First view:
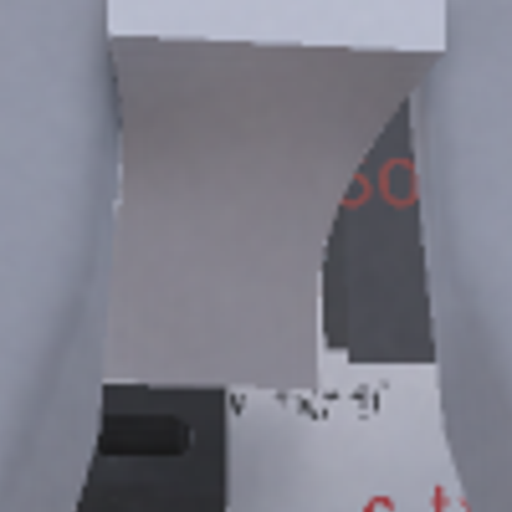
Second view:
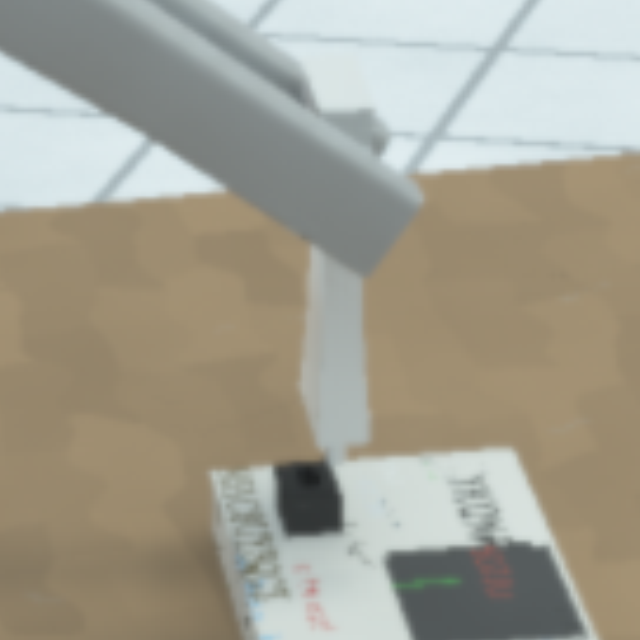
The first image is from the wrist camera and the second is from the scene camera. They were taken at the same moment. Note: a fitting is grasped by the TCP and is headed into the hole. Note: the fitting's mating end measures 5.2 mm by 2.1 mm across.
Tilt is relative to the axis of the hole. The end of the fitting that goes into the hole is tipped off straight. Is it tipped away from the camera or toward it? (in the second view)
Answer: away
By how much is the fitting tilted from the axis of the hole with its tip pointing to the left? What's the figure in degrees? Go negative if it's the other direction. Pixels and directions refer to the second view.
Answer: 1
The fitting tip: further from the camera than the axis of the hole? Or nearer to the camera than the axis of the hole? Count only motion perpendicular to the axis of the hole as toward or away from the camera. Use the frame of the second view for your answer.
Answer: nearer
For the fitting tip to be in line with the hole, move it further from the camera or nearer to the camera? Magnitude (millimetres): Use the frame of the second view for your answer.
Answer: 1.4 mm further
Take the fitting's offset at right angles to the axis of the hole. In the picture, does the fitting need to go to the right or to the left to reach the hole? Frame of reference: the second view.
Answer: It needs to go to the left.
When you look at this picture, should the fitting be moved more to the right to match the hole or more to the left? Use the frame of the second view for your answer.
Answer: left
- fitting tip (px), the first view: [175, 368]
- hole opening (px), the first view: [140, 435]
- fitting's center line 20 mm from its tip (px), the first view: [216, 211]
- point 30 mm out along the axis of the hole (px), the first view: [143, 205]
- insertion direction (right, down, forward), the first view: [-0.03, 0.43, 0.90]
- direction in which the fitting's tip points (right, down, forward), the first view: [-0.12, 0.44, 0.89]
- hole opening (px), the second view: [308, 476]
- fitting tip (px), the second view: [334, 454]
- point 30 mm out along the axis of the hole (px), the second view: [303, 212]
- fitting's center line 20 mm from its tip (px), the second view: [335, 285]
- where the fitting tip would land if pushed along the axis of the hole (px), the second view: [334, 481]
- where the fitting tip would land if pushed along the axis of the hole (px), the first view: [174, 389]
